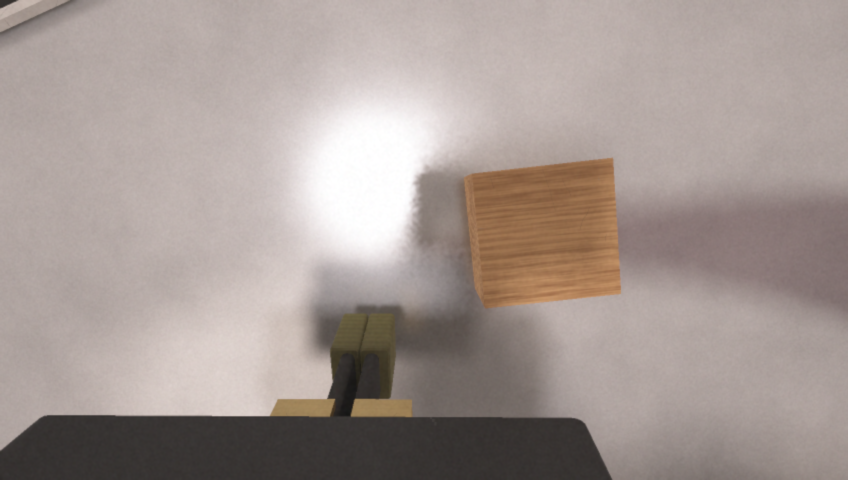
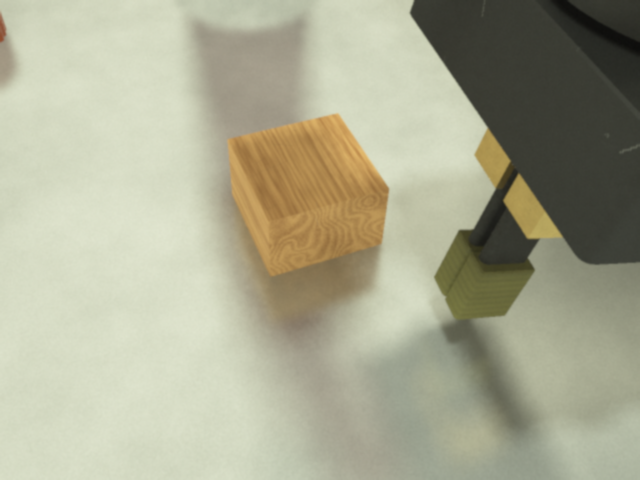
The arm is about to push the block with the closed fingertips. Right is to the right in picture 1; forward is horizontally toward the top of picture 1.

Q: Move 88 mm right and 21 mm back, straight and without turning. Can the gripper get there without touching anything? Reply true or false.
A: true

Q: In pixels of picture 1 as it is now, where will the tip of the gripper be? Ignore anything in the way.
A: (610, 392)

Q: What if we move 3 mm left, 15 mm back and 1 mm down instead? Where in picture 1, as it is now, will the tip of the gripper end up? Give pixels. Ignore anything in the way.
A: (362, 374)

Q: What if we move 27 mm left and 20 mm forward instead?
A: (295, 282)
